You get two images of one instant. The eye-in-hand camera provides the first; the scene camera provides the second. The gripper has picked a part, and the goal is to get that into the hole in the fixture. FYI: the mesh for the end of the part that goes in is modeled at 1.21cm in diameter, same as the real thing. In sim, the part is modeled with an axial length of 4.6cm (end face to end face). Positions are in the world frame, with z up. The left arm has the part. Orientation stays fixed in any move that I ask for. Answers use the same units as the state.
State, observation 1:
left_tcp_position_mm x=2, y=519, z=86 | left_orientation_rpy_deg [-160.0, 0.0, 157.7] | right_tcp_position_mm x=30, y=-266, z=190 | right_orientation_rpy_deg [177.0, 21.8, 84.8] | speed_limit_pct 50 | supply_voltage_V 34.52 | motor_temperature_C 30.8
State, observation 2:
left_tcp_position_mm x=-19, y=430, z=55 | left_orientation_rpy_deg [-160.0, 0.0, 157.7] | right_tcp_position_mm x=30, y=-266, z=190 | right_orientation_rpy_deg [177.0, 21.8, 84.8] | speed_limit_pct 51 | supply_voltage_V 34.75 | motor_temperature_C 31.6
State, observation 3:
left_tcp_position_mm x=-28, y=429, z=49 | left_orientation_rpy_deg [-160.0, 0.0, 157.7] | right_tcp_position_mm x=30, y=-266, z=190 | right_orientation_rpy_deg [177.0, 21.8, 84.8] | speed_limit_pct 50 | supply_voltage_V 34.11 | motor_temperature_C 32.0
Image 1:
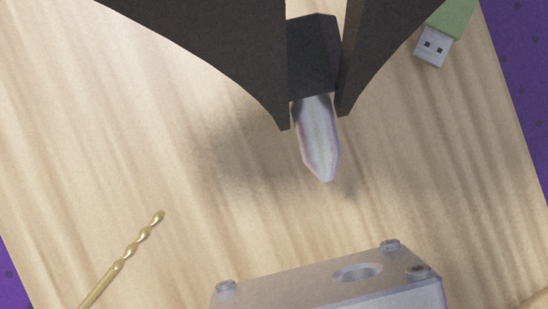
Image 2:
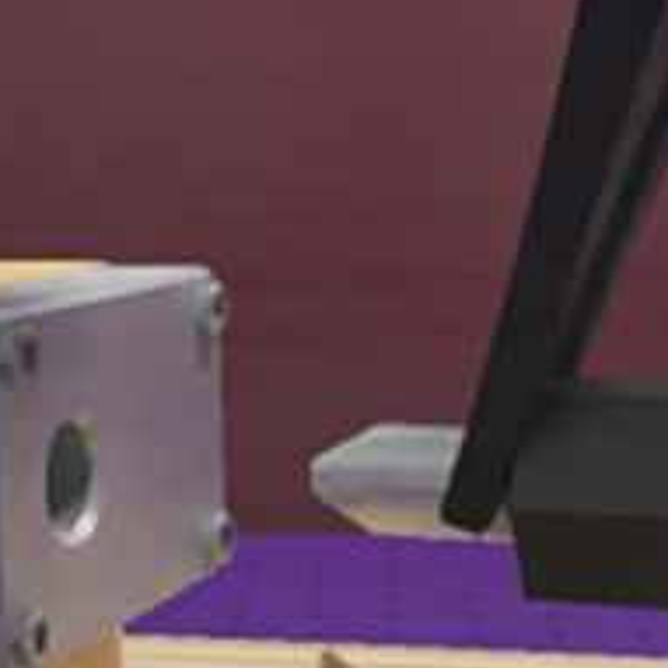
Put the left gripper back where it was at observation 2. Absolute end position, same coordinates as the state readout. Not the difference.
x=-19, y=430, z=55
